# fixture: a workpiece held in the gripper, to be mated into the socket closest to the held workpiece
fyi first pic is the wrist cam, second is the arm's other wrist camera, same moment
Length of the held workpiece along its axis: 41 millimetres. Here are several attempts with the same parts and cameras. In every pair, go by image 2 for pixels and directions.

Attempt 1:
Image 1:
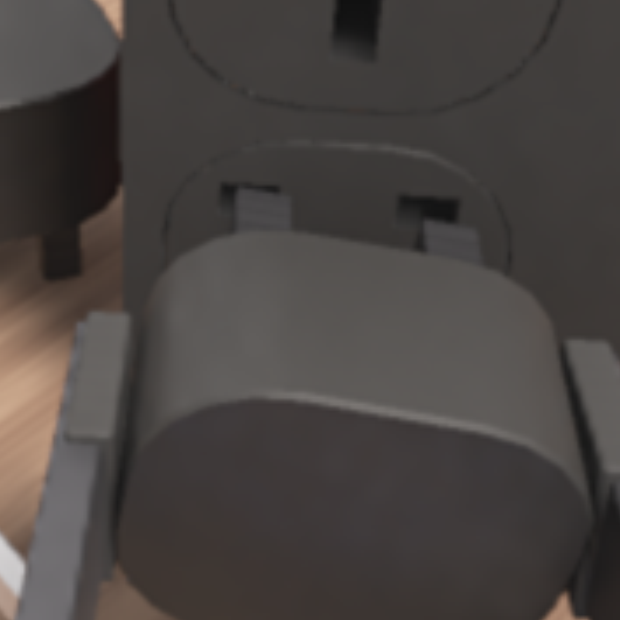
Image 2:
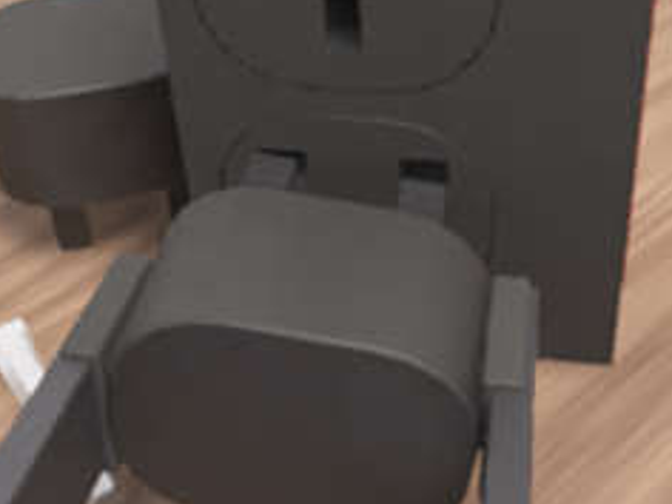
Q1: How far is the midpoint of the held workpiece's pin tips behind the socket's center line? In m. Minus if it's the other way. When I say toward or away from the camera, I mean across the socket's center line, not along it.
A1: -0.005

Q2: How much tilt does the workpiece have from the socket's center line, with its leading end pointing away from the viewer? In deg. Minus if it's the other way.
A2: 1

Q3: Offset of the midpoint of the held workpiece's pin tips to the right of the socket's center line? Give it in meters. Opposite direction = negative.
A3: -0.002

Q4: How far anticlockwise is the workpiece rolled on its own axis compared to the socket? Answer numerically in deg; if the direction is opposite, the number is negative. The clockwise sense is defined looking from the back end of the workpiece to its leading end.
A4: -9

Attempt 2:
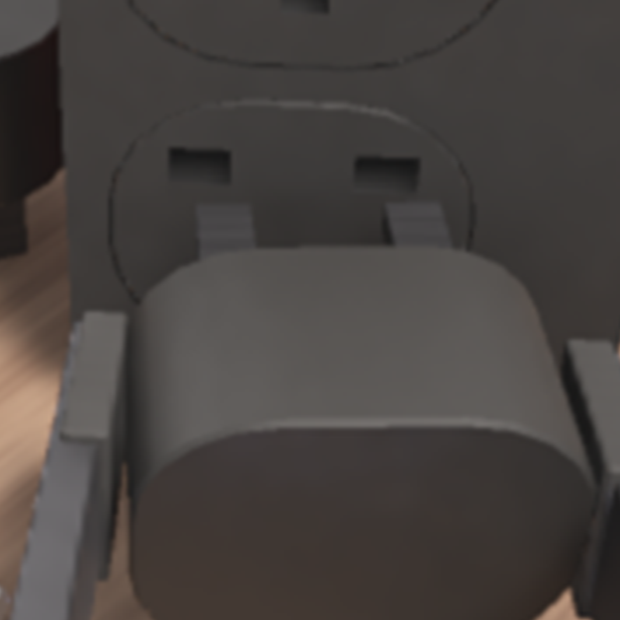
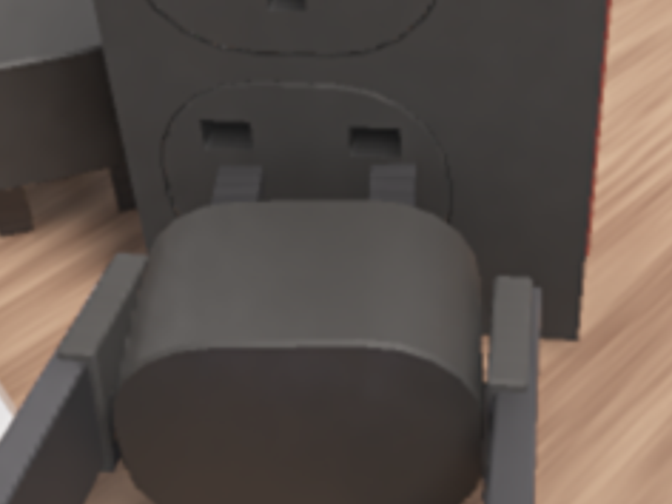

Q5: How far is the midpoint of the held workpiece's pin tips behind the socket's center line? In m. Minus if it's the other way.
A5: 0.003

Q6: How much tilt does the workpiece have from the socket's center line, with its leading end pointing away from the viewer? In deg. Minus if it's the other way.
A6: 0

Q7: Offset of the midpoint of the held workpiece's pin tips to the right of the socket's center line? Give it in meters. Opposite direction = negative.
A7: 0.004

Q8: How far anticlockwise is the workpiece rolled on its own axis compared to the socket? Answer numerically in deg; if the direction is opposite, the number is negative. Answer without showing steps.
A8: 0

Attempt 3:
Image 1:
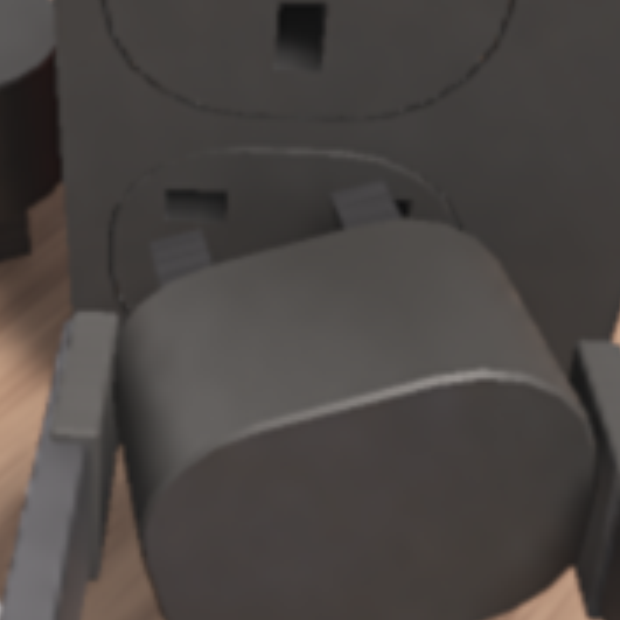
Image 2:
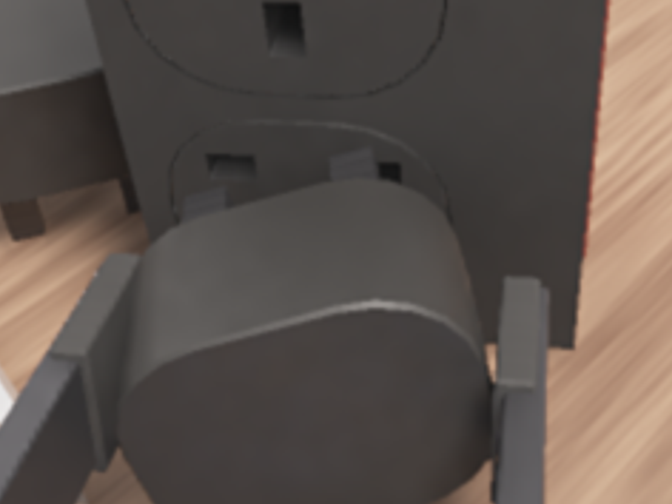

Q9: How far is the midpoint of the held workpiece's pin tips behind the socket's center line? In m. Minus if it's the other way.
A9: -0.002

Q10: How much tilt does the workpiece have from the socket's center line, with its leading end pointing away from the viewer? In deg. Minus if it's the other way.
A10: 10

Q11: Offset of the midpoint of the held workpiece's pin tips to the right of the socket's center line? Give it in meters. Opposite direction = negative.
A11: -0.001

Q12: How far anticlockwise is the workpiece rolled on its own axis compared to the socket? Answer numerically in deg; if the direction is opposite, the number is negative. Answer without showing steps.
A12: 12

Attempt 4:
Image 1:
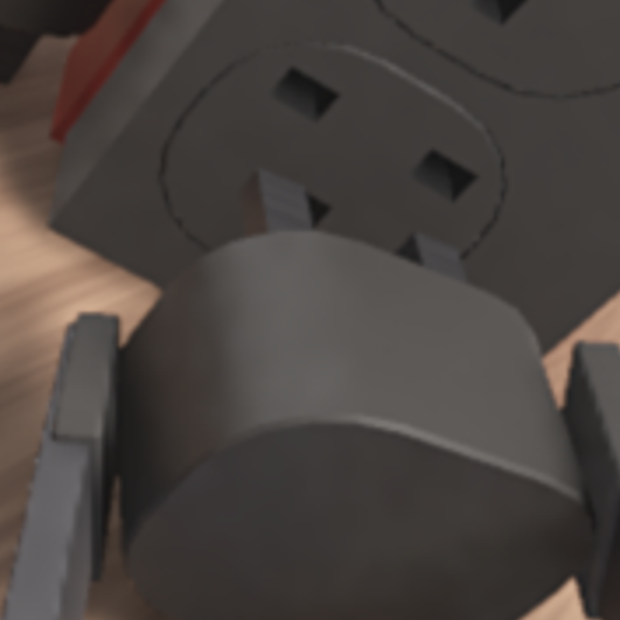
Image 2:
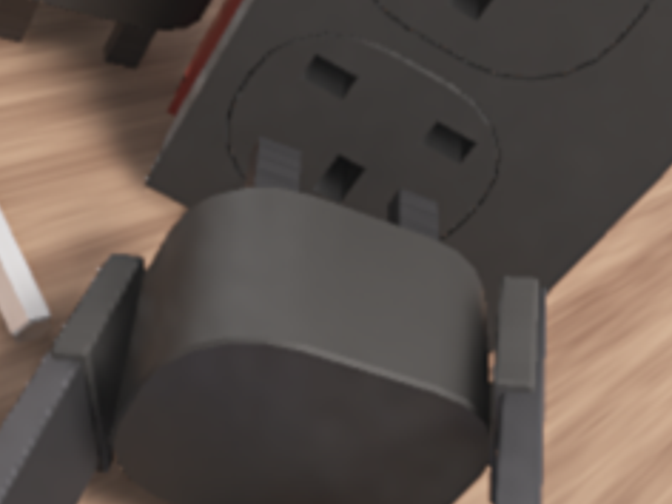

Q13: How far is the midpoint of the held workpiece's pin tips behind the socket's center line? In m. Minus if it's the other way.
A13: 0.000

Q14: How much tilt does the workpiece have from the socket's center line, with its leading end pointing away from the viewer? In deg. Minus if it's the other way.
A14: -3

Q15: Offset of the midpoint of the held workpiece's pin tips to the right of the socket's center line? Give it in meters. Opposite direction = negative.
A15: -0.004

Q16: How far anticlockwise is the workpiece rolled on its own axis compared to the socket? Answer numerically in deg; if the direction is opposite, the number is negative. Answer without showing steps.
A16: 2

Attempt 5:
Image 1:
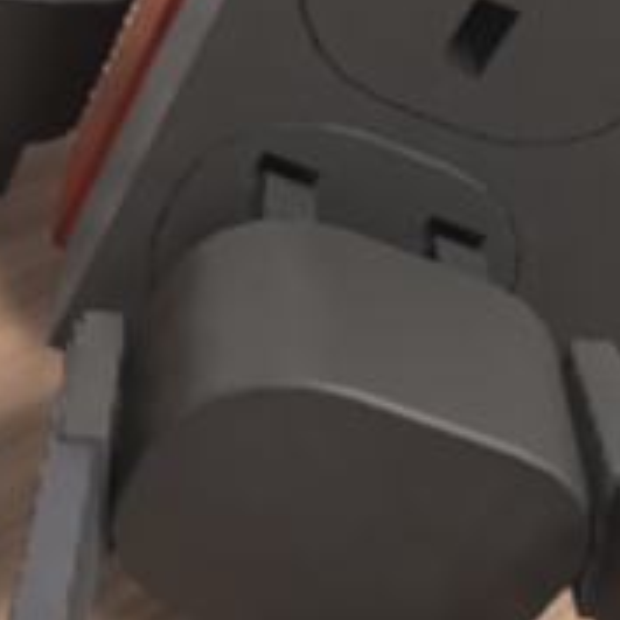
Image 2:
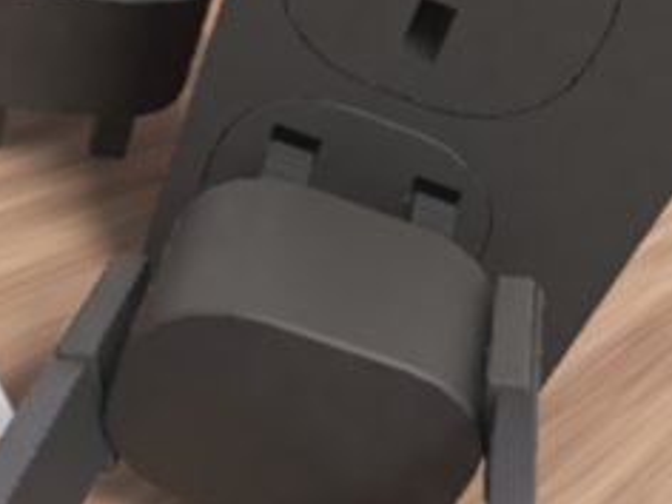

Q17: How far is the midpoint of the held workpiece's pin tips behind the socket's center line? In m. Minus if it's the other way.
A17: 0.000

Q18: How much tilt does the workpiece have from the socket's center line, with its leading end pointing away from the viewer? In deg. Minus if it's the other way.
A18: 0

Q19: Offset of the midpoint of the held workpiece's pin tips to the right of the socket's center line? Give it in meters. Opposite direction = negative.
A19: 0.000

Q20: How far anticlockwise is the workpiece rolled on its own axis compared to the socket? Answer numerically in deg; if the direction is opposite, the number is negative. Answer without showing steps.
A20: 0

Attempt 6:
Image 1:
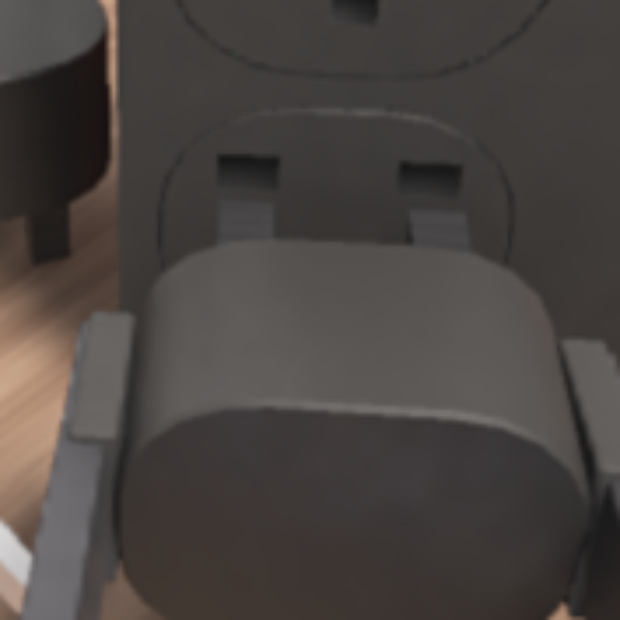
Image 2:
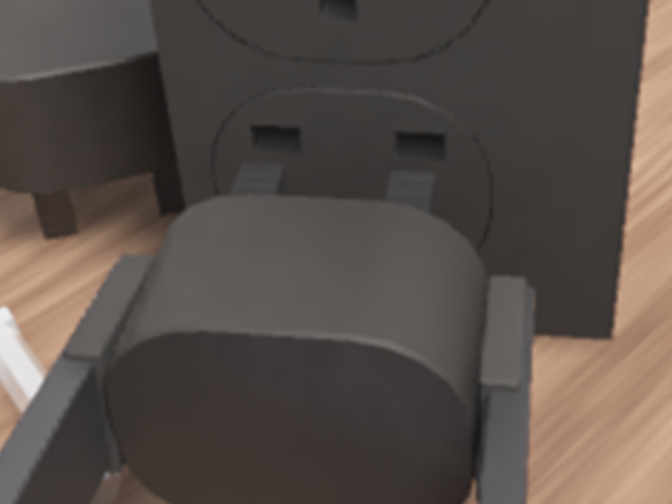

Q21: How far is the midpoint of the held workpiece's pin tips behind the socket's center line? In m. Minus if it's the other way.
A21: 0.000

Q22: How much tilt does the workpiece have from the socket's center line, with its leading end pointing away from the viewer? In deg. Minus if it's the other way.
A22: 0

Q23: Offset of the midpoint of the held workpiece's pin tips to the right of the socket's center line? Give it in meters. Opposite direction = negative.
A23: 0.000

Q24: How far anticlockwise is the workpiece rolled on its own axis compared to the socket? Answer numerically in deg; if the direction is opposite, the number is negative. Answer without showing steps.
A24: 0
